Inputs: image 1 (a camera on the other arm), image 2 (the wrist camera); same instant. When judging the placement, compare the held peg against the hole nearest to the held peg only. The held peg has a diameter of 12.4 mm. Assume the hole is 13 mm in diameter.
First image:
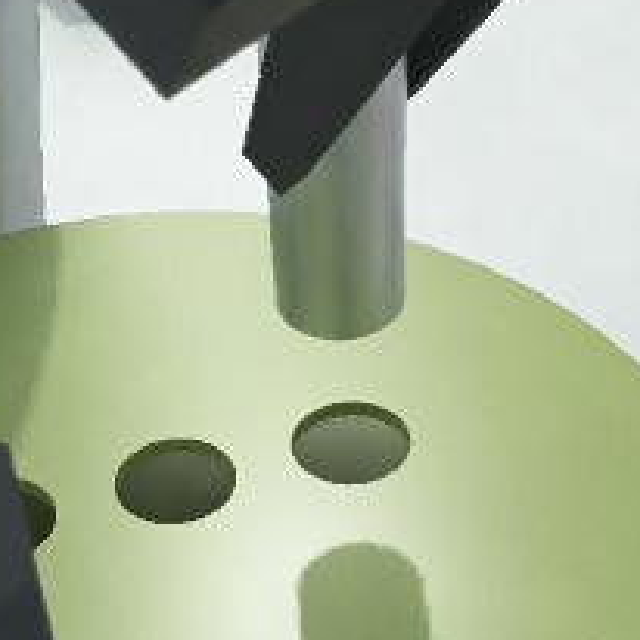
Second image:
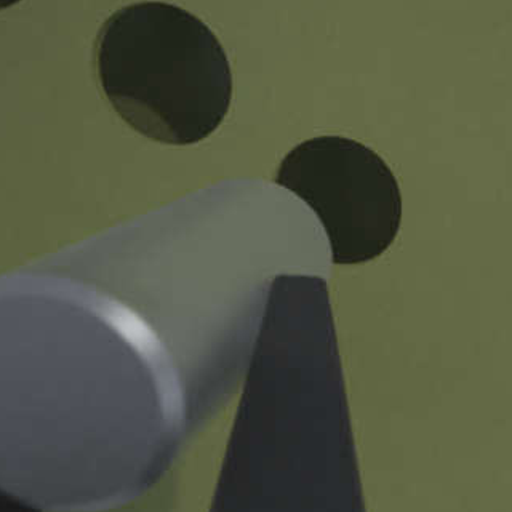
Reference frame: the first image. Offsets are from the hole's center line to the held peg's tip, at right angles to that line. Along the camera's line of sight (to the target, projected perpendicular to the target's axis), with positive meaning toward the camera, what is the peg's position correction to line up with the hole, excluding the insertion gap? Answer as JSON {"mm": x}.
{"mm": -3.0}
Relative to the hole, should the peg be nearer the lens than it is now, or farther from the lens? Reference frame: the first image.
Farther
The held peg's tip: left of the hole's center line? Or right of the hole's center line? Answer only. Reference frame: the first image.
Left
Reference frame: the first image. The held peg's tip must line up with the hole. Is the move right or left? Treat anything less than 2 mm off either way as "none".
none
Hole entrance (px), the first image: (350, 442)
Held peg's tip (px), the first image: (340, 304)
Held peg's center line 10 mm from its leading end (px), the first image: (337, 214)
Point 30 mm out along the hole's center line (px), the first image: (343, 197)
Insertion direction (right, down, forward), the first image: [0.02, 0.60, 0.80]
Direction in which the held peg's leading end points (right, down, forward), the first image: [0.02, 0.60, 0.80]
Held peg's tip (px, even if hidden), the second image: (257, 253)
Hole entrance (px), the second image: (336, 203)
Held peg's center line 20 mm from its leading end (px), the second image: (181, 307)
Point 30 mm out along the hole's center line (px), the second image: (261, 259)
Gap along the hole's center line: 20.4 mm
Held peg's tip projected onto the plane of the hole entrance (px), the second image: (309, 216)
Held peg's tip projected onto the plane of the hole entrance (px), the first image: (345, 462)
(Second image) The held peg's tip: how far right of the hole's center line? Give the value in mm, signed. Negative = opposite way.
-2.8
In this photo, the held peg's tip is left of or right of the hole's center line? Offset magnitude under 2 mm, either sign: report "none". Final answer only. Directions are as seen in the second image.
Left
